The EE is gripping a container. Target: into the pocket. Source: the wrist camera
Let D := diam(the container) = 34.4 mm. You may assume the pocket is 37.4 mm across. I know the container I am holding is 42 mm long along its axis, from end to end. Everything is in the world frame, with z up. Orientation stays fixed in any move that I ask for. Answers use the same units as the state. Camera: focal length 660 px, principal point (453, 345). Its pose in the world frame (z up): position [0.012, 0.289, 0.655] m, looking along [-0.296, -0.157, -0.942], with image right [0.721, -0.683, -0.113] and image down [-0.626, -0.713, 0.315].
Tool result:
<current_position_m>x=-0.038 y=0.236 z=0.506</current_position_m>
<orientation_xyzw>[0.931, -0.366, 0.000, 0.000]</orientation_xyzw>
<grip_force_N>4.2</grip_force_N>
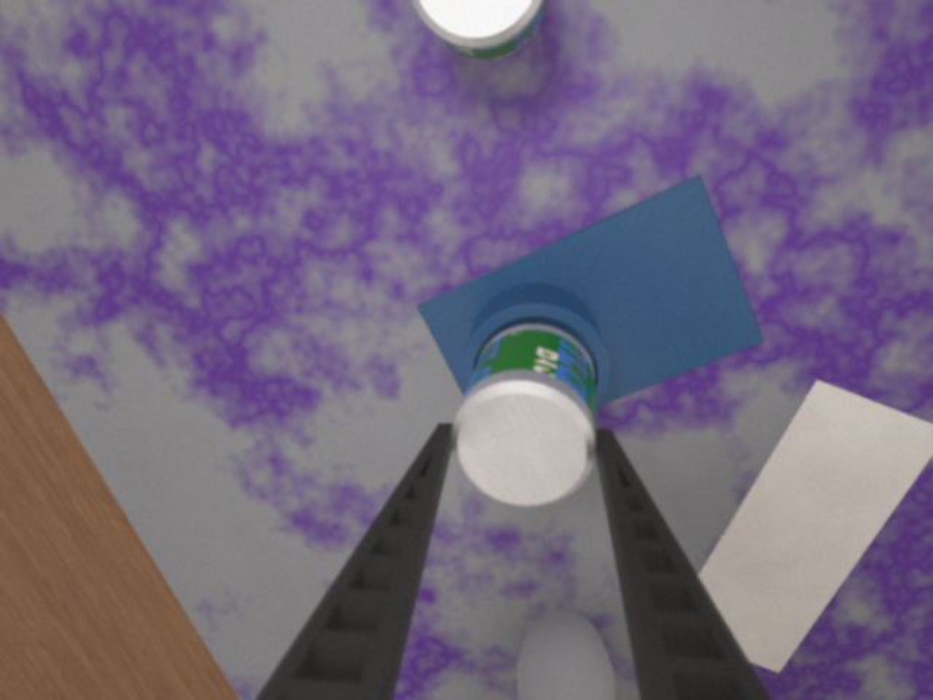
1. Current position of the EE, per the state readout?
x=-0.038 y=0.236 z=0.506
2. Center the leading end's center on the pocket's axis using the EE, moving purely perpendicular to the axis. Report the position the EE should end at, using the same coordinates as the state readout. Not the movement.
x=-0.039 y=0.235 z=0.506
